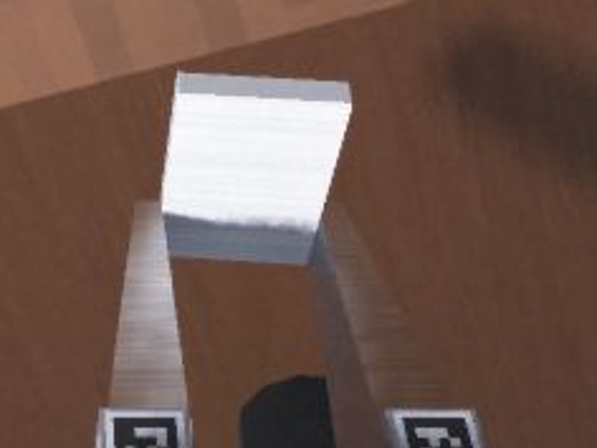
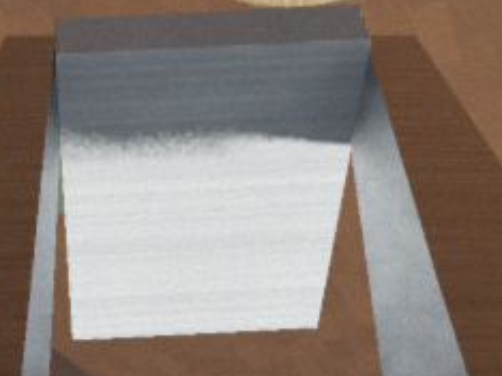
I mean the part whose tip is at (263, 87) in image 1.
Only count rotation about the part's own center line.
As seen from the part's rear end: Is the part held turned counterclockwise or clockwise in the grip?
Counterclockwise
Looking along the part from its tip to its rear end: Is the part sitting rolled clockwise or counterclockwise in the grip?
Clockwise
